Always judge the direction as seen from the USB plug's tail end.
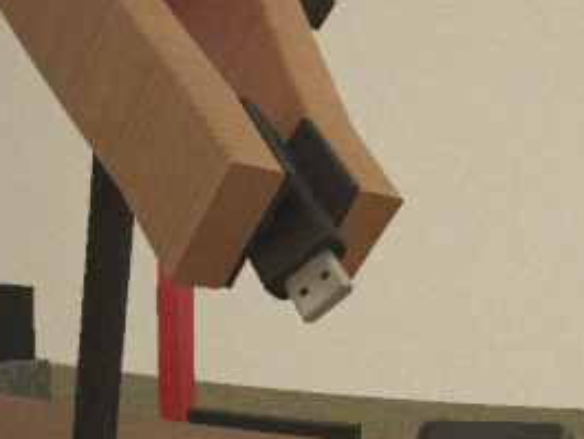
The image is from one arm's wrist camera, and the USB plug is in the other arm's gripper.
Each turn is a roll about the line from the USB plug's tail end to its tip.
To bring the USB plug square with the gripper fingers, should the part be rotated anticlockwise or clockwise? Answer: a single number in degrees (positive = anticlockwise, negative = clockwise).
-27
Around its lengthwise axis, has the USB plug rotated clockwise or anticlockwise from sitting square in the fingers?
Anticlockwise
